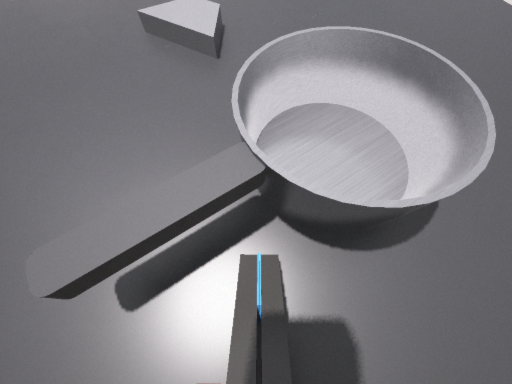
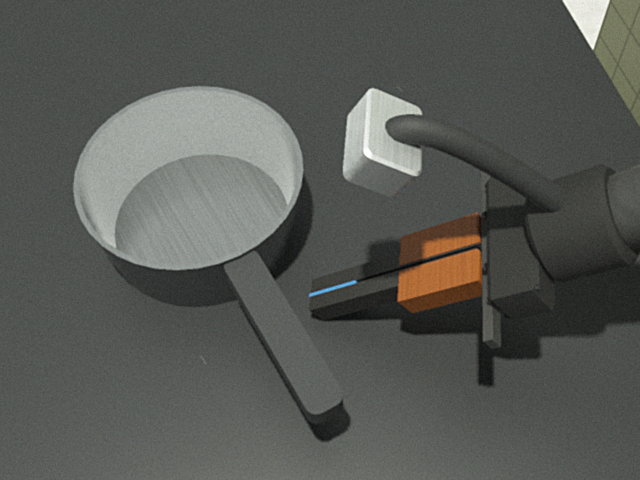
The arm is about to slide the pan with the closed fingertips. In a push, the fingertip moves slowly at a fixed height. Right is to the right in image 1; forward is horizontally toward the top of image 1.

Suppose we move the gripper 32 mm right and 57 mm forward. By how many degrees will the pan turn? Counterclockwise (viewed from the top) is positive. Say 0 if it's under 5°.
0

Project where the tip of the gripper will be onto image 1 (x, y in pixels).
(302, 182)

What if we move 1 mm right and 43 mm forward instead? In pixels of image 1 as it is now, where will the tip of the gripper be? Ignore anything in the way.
(260, 198)
